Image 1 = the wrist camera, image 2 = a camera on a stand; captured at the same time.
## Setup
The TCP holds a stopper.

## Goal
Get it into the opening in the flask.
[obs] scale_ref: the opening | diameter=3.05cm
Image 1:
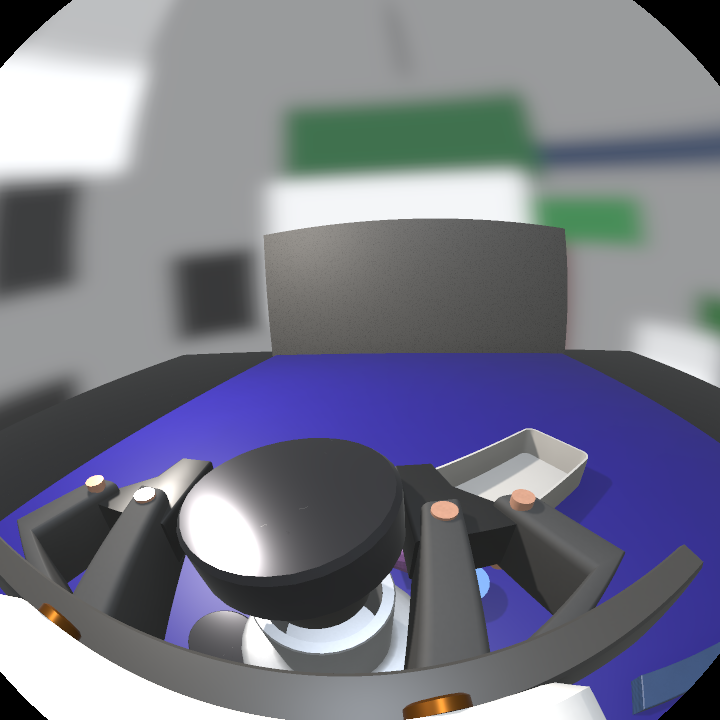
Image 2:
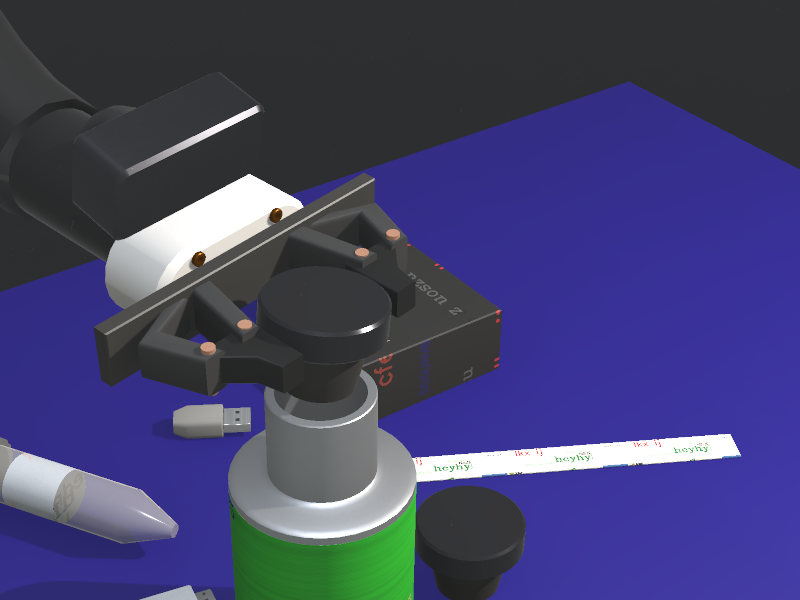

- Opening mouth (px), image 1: (321, 590)
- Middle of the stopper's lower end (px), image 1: (318, 586)
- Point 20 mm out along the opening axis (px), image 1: (309, 542)
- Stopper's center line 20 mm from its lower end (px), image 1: (297, 532)
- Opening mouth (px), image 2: (321, 391)
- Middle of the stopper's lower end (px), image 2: (318, 381)
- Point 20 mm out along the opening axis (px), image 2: (320, 341)
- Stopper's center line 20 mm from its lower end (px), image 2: (322, 328)
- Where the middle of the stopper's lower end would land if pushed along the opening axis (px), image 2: (318, 390)
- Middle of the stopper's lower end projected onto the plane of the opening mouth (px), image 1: (320, 593)
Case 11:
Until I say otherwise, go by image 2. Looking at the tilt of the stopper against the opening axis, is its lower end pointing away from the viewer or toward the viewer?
Toward
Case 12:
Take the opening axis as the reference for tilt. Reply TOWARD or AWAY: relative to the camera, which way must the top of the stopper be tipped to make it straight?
TOWARD
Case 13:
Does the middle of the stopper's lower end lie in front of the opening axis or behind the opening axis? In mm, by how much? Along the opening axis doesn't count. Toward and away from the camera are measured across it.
0.7 mm behind
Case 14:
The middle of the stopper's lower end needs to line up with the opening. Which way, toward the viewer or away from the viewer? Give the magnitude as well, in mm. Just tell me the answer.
0.7 mm toward
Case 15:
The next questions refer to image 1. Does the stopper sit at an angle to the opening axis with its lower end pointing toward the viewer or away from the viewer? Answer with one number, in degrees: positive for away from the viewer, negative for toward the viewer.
-3
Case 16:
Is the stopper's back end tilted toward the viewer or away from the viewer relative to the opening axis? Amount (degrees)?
3° away
